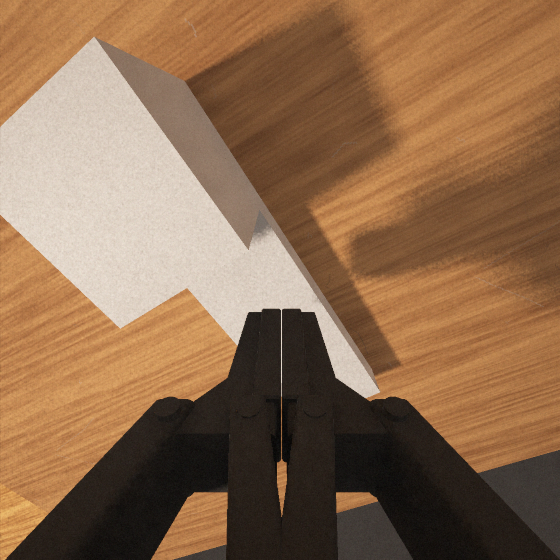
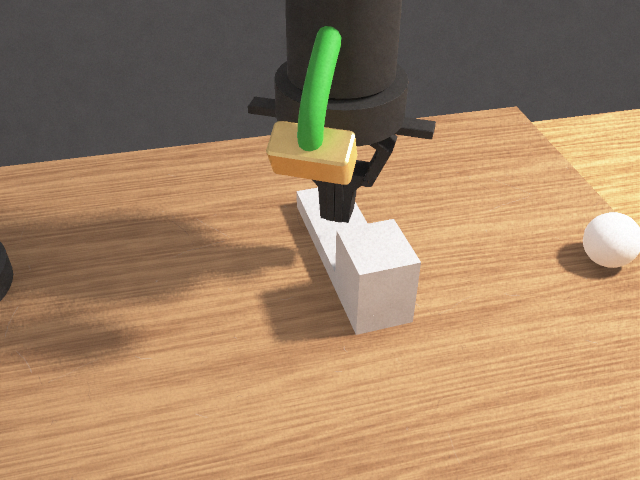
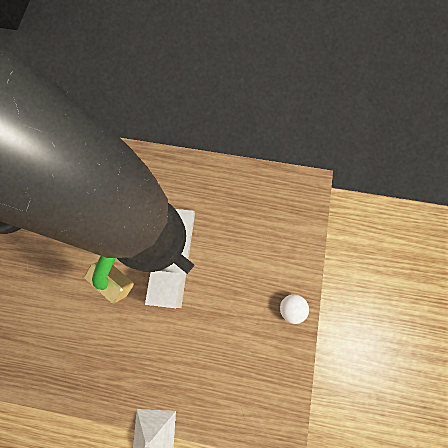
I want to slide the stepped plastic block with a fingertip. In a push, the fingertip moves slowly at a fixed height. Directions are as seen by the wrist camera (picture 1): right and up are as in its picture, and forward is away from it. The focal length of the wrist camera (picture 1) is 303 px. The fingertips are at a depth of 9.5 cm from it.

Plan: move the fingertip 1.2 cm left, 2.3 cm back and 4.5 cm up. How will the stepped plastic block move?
It slides, and turns counterclockwise by about 10° (seen from above).
